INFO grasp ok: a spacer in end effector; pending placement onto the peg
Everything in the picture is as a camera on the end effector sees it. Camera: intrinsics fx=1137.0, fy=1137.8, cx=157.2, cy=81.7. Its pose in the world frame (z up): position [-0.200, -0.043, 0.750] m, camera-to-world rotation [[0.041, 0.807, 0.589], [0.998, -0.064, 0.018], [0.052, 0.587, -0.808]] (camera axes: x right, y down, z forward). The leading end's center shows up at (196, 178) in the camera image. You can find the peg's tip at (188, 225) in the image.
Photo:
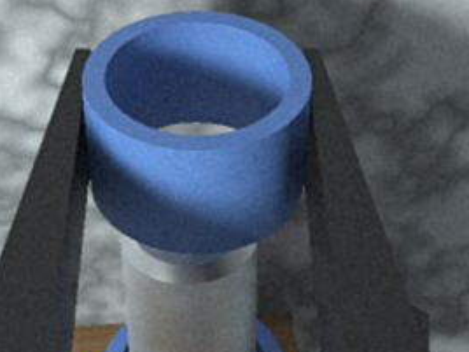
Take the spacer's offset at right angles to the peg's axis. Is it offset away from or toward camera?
Toward
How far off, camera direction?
2.2 mm too close to the camera.
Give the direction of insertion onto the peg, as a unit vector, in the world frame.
[1.00, 0.00, 0.00]
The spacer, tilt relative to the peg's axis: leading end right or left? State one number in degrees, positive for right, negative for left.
-1
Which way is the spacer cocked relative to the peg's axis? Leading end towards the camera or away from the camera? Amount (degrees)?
2° away
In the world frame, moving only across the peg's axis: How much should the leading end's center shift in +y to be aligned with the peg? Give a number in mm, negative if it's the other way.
-1.3
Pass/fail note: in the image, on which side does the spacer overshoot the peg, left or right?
Right
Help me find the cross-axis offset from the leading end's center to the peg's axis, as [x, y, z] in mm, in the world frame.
[0.0, -1.3, -2.3]
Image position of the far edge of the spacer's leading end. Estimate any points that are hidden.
(193, 110)
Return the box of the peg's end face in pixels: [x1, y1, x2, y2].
[132, 188, 244, 265]
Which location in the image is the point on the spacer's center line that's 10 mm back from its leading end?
(196, 126)
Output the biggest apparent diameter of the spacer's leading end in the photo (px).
213
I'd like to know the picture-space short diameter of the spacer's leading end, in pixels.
144
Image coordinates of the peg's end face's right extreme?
(244, 223)
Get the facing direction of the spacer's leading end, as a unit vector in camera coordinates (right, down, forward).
[0.02, 0.79, 0.61]
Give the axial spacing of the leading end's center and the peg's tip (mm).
11.6
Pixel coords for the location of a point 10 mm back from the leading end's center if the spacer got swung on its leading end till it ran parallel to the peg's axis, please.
(194, 125)
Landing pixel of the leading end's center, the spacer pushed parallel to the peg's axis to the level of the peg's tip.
(197, 234)
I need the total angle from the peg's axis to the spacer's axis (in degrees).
2
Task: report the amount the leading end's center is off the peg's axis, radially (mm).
2.7
